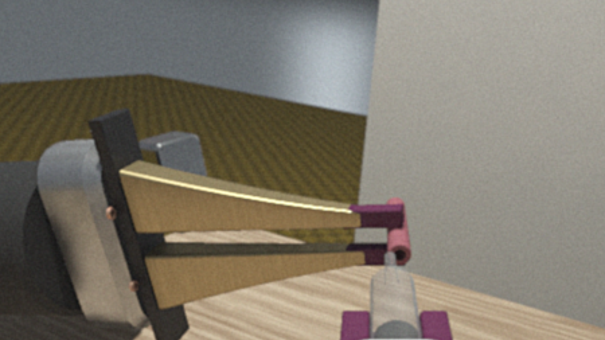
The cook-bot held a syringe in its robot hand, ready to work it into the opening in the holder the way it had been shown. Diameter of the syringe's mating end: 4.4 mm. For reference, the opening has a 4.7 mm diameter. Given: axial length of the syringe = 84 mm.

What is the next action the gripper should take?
Move the syringe 4 mm to the right and 4 mm further from the camera. Then guide it straight in.

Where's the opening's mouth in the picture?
x=399, y=255

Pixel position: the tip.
x=389, y=256

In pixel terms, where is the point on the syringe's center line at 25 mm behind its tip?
x=392, y=288

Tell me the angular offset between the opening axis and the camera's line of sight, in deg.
26

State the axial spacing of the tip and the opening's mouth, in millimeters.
9

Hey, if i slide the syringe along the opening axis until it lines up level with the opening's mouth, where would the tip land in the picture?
x=389, y=245

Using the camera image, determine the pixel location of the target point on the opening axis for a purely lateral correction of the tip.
x=400, y=265

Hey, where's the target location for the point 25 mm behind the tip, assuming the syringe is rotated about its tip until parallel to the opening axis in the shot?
x=391, y=290
